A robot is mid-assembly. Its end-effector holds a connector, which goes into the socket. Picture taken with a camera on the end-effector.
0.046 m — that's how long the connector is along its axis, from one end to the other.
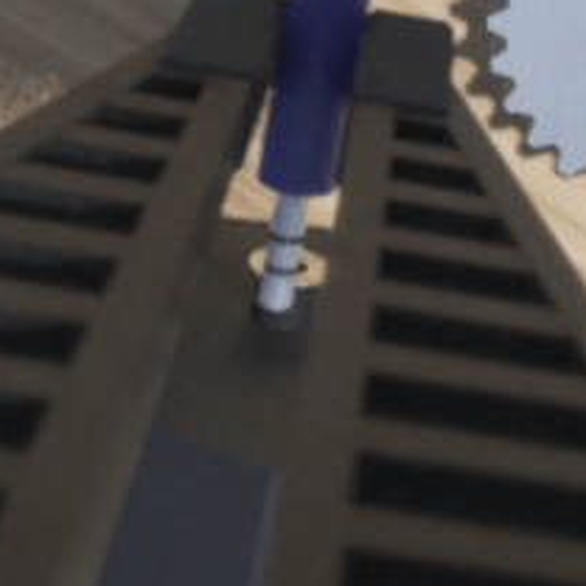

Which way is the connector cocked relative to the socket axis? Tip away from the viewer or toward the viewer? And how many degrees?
toward, 2°

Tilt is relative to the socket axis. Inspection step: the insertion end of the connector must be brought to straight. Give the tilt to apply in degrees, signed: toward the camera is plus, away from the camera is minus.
-2°

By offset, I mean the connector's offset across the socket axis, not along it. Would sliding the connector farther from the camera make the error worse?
No

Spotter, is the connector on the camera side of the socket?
Yes
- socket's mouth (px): [290, 265]
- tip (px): [273, 306]
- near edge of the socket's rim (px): [289, 273]
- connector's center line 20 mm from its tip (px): [305, 127]
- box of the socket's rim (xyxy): [272, 257, 308, 274]
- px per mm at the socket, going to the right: 8.7
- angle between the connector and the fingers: 90°
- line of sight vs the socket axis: 64°
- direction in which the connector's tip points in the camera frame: [-0.20, 0.94, 0.28]
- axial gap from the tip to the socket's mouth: 5.2 mm
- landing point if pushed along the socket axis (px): [265, 349]
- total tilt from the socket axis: 2°
